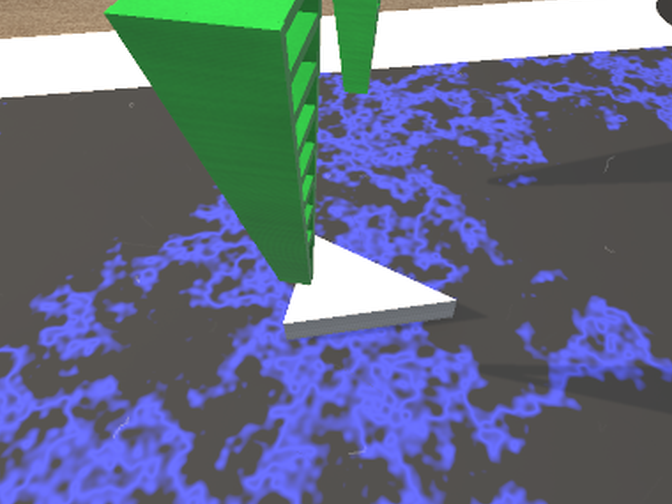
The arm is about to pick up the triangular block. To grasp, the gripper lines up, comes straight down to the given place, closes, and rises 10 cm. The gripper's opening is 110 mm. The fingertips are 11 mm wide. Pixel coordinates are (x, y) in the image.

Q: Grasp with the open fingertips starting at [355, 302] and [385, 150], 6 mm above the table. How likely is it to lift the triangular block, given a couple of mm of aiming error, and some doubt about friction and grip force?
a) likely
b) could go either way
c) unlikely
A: c
